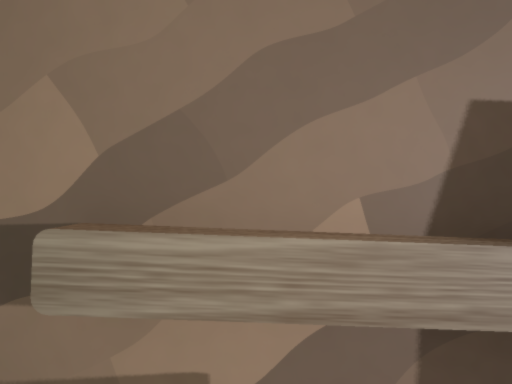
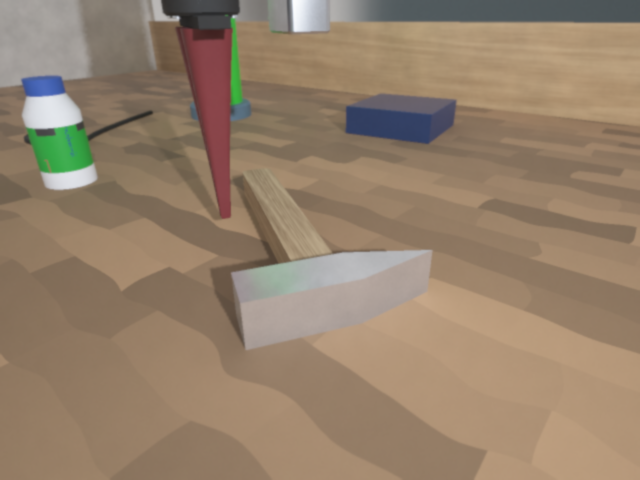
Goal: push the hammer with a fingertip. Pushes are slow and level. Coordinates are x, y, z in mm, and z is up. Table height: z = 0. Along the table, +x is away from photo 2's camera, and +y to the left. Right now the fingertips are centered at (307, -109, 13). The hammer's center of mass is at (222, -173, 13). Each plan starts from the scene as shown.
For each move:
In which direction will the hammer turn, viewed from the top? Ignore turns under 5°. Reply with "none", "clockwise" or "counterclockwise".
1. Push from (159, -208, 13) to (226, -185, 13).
counterclockwise
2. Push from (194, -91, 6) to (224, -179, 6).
none
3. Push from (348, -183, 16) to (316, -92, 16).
counterclockwise
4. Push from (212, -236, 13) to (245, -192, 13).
counterclockwise
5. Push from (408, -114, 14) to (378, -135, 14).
none
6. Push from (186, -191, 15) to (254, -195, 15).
counterclockwise
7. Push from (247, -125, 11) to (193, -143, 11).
counterclockwise
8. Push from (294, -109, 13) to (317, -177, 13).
clockwise
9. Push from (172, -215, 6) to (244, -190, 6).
counterclockwise
